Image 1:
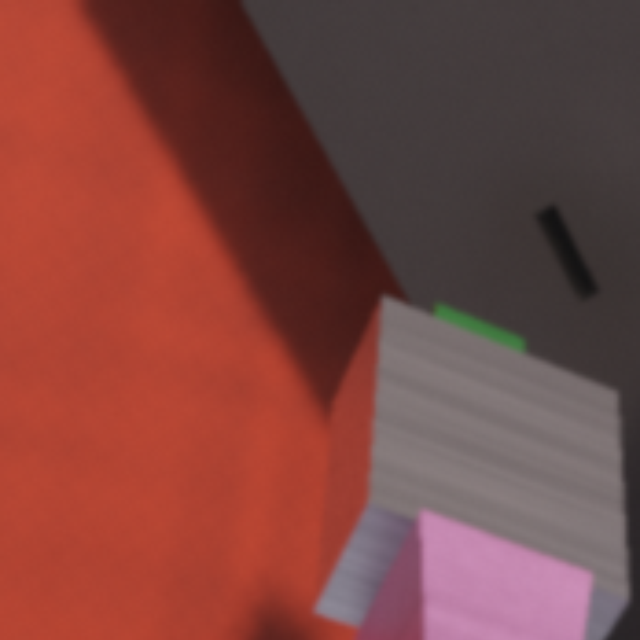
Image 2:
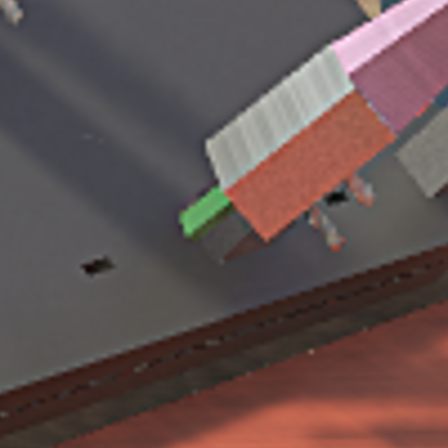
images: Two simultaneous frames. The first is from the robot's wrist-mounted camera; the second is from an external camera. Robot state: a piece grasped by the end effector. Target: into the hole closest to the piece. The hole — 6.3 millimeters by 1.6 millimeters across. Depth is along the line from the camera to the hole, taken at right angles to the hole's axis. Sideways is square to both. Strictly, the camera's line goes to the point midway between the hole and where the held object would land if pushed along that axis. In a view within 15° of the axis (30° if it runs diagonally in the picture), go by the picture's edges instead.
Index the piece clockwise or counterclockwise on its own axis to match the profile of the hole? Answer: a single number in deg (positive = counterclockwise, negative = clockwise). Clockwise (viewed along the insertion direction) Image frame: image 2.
-34
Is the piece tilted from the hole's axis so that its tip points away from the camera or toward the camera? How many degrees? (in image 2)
toward, 19°
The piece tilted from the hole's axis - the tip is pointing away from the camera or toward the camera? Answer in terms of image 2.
toward
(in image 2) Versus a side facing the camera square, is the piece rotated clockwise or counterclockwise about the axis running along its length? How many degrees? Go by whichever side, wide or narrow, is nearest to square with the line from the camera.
Hard to tell from this view: somewhere between 6° clockwise and 34° counterclockwise. A closer look or another angle would help.
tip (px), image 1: (476, 329)
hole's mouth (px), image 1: (567, 253)
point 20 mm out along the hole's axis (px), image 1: (518, 341)
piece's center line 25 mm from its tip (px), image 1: (471, 593)
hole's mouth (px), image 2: (98, 266)
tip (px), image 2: (186, 229)
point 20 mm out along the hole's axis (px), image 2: (209, 160)
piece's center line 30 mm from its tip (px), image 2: (391, 68)
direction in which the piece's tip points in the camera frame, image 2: [-0.79, 0.60, 0.13]
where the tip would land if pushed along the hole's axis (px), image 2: (117, 295)
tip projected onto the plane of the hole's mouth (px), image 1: (509, 276)
